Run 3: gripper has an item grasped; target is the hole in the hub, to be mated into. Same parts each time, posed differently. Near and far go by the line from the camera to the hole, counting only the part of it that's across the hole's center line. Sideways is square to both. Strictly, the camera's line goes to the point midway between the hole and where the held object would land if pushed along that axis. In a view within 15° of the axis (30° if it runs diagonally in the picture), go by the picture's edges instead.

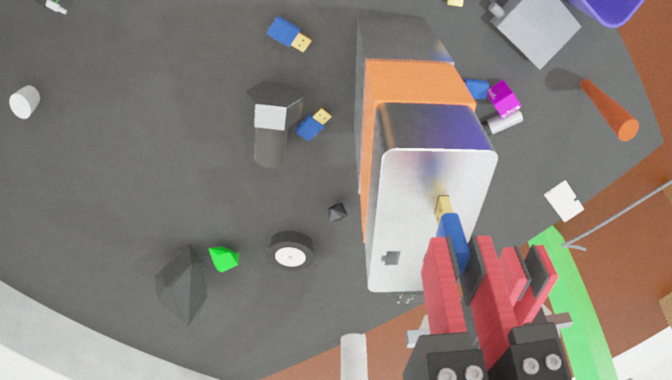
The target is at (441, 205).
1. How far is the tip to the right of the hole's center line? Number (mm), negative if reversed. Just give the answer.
0

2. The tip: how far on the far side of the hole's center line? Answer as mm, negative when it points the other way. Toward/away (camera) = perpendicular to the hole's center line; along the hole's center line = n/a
0

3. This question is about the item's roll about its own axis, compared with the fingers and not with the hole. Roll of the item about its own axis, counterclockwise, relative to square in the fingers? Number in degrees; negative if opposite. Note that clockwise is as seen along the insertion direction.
0

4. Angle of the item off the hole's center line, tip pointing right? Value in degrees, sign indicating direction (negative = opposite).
0
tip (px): (441, 205)

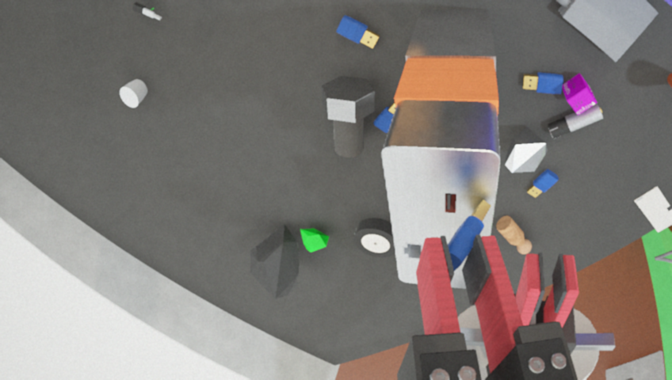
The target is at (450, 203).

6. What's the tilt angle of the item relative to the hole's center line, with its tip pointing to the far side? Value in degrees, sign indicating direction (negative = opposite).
-1

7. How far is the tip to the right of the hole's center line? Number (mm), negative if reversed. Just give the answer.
14

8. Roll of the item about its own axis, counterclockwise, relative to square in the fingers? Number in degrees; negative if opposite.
-9

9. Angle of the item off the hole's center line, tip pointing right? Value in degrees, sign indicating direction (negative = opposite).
22
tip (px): (481, 209)

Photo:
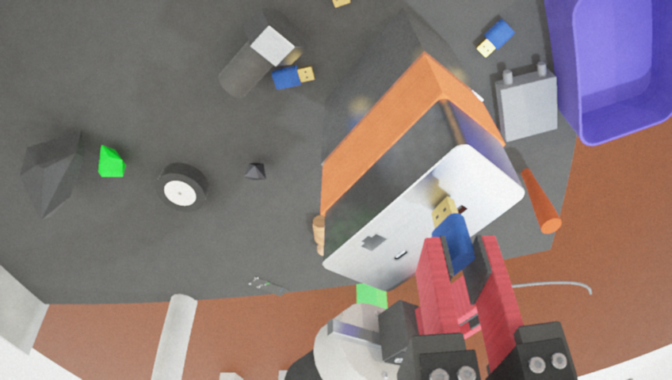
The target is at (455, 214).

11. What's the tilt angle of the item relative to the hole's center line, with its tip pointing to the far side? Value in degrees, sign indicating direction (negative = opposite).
1

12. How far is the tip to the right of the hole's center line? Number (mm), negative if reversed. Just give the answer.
-5

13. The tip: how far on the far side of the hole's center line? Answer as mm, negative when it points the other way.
-9

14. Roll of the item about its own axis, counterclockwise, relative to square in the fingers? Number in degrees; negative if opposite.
-28

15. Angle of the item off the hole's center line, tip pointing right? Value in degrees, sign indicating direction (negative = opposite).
0
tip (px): (442, 206)

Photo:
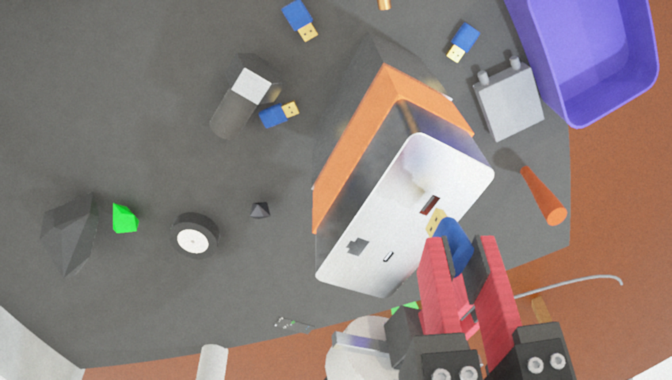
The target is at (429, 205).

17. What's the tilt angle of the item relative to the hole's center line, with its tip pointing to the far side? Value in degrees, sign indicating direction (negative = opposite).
8

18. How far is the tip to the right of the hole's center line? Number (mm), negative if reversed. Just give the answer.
0

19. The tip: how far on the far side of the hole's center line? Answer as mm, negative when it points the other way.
0

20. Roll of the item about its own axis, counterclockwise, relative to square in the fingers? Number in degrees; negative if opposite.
-19

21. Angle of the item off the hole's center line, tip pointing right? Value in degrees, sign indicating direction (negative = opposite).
-7
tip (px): (434, 219)
